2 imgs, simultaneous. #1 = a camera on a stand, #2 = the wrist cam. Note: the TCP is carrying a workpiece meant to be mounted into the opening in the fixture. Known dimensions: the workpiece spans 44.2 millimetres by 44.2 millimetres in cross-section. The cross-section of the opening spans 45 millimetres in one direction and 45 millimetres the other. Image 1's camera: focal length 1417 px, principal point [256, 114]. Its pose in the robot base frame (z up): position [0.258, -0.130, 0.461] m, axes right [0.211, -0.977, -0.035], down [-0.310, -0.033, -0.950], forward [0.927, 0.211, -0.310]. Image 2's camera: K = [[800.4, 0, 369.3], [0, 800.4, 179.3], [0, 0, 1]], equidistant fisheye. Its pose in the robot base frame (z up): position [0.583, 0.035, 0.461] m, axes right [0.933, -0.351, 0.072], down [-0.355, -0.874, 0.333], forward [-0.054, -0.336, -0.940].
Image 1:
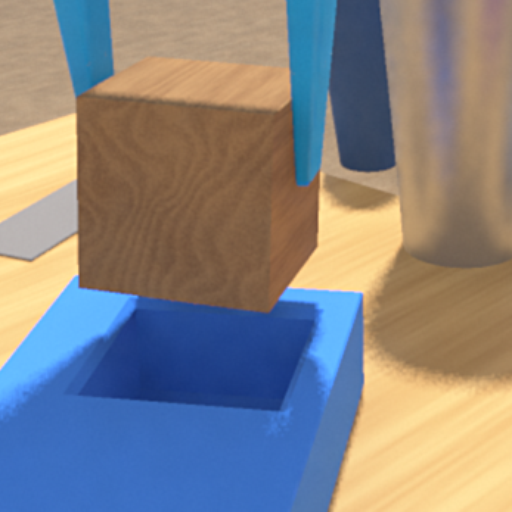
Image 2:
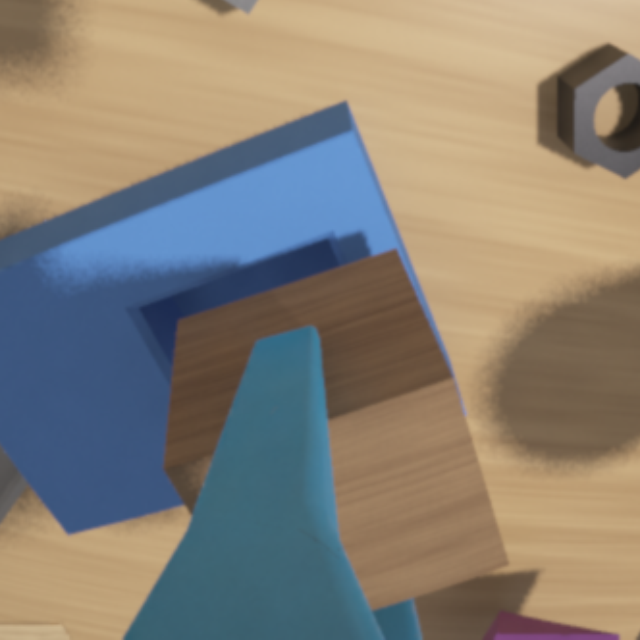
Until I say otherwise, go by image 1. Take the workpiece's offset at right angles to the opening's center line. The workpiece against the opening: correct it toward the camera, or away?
toward the camera
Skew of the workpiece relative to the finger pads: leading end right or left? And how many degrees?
3° left
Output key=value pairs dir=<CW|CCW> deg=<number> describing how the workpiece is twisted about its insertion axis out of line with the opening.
dir=CW deg=4
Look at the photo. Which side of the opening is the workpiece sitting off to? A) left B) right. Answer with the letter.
B
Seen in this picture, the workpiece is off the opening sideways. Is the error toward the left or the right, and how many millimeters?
Toward the right, 1.6 mm
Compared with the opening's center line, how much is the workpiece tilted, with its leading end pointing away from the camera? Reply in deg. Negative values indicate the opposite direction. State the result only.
-3
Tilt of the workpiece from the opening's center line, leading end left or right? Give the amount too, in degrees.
3° left
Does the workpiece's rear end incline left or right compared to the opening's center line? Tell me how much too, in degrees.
3° right
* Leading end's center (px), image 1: [203, 267]
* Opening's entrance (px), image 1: [200, 349]
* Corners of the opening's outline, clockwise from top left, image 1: [134, 301], [314, 312], [277, 406], [74, 390]
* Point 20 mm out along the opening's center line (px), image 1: [196, 269]
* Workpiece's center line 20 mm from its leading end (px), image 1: [204, 185]
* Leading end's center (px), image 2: [322, 374]
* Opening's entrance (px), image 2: [271, 361]
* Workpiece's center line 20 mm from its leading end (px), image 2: [333, 434]
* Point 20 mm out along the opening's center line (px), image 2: [268, 414]
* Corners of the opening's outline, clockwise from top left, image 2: [136, 311], [327, 241], [400, 405], [225, 462]
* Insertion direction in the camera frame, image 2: [-0.07, -0.33, 0.94]
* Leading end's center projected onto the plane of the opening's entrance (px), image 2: [320, 337]
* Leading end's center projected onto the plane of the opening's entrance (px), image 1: [206, 324]
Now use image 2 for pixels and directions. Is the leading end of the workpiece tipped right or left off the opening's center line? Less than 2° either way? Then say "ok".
Left
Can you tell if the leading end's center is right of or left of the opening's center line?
Right
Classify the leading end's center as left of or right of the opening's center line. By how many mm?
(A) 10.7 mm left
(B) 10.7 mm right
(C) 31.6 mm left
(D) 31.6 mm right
B
